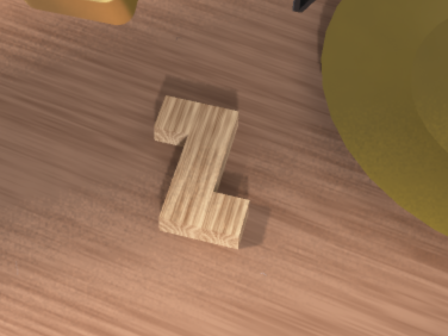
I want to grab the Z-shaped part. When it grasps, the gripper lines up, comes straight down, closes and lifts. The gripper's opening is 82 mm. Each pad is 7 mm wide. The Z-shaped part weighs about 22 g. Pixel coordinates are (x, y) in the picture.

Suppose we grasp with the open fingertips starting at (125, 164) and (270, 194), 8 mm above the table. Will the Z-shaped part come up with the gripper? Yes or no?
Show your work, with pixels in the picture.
Way in: clear.
The fingers overlap it by 5 mm from their tips.
Width at the pads: 22 mm
Once gripped, the pads press on it head-on.
Weight: about 22 g
Center of mass: (200, 169), 8 mm horizontally from the middle of where it's gripped
The pads can hold that.
Answer: Yes
